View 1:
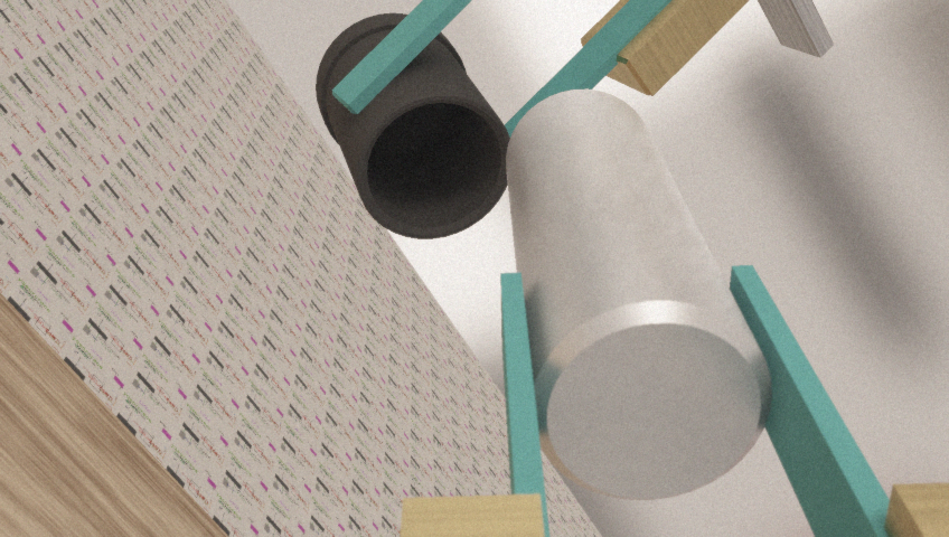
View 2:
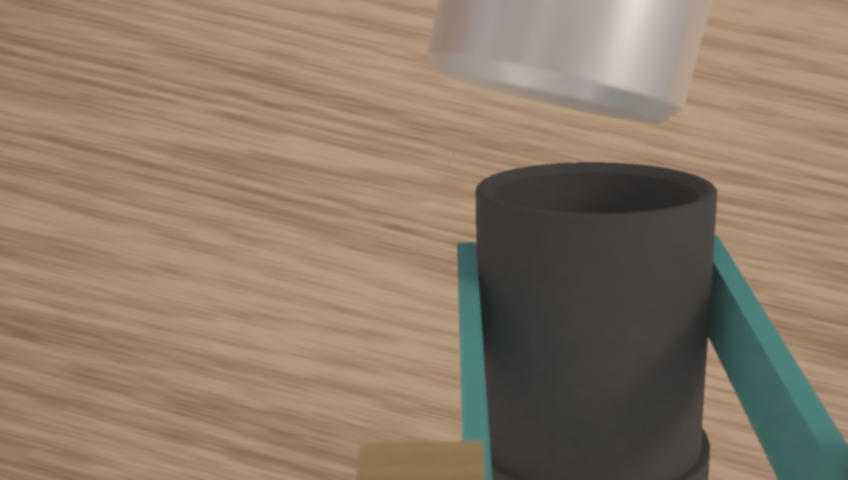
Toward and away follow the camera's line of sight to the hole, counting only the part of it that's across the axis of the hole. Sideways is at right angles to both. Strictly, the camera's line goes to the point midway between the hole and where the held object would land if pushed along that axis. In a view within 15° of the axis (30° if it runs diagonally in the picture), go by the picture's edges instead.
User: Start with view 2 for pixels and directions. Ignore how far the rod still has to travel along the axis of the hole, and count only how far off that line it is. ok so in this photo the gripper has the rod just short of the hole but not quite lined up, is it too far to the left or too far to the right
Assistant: too far to the left
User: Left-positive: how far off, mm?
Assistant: 6.4 mm
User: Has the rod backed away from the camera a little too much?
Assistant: No
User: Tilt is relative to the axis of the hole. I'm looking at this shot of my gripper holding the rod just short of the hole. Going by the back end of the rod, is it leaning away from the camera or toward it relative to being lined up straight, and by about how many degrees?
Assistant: Away from the camera, 11°
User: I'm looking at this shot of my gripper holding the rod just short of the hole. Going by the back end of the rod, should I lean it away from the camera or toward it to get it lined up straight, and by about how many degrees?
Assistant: Toward the camera, 11°
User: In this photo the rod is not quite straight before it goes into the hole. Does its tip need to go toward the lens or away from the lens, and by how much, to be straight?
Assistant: Away from the lens, 11°
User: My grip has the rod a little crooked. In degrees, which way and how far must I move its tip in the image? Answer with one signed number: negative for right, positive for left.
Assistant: -13°
